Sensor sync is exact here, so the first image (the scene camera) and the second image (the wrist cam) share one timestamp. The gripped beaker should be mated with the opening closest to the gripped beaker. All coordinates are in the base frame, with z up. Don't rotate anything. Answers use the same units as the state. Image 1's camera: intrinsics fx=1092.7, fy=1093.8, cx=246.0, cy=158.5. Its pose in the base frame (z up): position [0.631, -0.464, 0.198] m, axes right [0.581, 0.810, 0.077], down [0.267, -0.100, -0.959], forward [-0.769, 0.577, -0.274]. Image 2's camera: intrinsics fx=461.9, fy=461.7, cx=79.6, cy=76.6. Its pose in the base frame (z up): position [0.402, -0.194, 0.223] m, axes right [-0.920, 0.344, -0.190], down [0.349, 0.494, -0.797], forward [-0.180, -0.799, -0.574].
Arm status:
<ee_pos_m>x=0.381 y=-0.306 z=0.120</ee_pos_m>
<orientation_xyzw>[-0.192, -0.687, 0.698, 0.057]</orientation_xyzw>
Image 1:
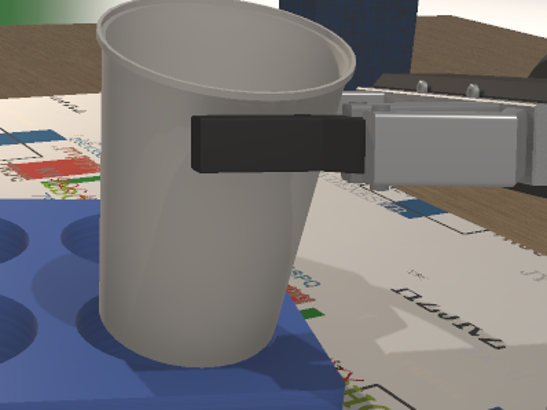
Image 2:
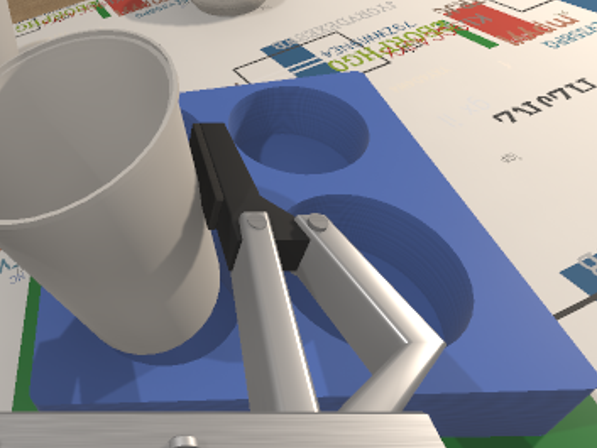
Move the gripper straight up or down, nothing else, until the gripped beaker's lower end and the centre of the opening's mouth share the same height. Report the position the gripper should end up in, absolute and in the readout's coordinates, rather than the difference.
x=0.381 y=-0.306 z=0.115
